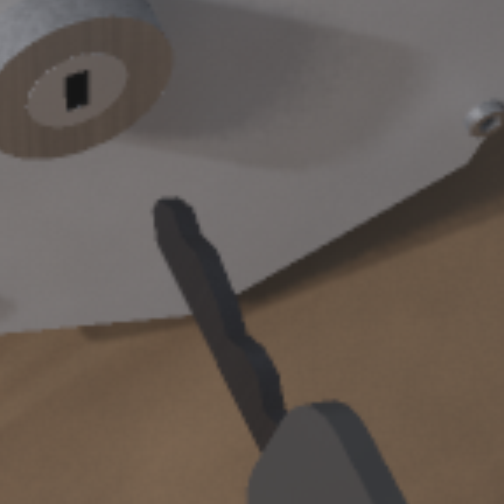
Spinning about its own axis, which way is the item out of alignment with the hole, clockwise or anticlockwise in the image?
It's out clockwise.
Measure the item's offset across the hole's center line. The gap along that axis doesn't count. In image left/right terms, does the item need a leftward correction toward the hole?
Yes
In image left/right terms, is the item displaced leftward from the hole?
No
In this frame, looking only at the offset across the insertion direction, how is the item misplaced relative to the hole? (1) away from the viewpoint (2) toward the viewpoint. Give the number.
1
